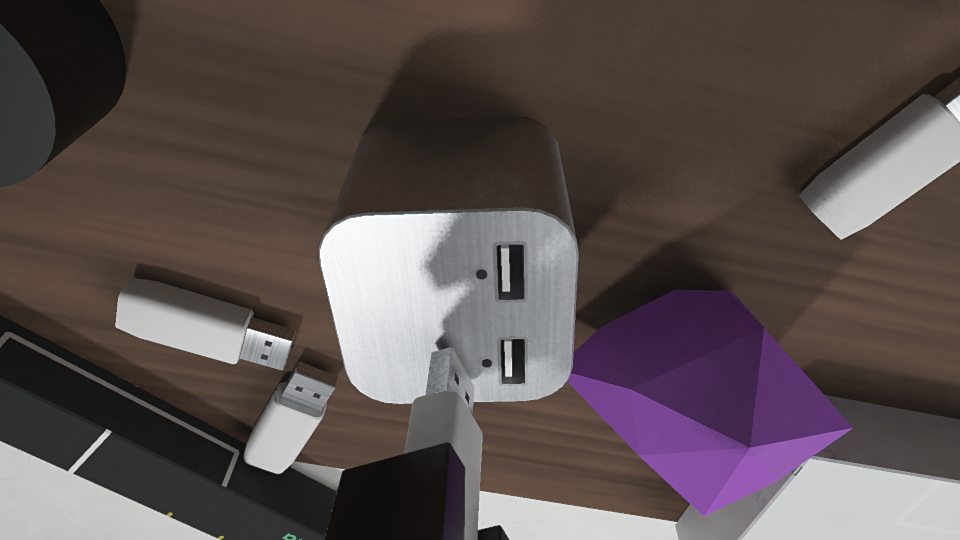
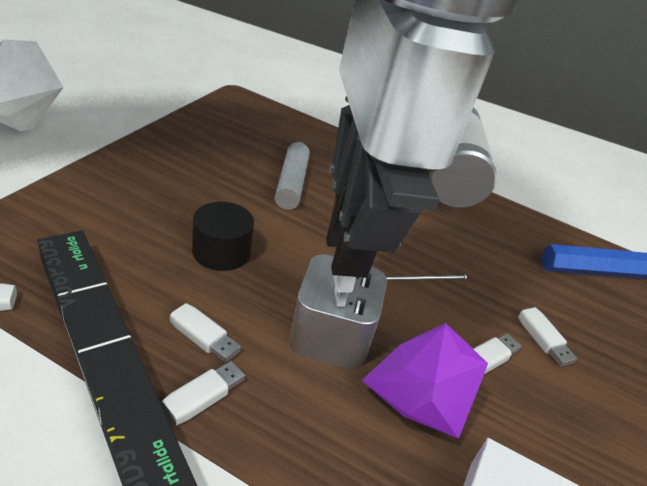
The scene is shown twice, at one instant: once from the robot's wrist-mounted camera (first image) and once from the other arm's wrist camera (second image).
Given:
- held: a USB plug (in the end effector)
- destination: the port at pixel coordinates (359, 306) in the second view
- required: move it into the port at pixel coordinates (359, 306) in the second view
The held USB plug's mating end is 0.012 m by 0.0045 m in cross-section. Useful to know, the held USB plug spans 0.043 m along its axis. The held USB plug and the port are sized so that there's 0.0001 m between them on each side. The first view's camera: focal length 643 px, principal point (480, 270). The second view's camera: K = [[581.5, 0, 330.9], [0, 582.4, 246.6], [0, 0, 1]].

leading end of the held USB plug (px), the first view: (453, 369)
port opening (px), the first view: (513, 362)
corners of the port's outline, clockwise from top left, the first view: (500, 339), (524, 338), (525, 383), (501, 384)
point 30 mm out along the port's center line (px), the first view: (518, 493)
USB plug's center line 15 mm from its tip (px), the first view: (447, 430)
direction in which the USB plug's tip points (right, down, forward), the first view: [0.04, -0.61, 0.79]
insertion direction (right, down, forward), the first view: [0.01, -0.59, 0.81]
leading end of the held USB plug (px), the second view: (339, 298)
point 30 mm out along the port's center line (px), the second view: (372, 265)
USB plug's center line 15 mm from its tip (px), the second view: (343, 279)
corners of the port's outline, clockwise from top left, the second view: (357, 297), (365, 299), (362, 315), (353, 313)
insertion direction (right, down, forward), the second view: [-0.18, 0.75, 0.63]
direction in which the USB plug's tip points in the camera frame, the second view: [-0.14, 0.74, 0.65]
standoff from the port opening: 1.6 mm
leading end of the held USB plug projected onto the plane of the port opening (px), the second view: (338, 300)
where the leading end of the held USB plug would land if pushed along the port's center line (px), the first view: (453, 363)

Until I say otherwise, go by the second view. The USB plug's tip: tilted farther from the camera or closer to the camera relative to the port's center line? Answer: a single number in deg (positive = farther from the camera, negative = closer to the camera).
2

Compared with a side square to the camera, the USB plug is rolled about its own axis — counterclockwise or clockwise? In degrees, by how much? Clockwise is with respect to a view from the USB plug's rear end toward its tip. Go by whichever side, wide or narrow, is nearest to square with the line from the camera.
counterclockwise, 16°

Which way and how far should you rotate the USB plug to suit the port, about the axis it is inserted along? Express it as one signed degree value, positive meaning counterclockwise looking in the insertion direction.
-18°

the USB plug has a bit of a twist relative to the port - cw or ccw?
ccw

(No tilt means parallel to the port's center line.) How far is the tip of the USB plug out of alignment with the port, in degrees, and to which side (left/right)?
2 degrees, right

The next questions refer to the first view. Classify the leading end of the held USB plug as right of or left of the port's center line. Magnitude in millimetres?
left, 11.8 mm
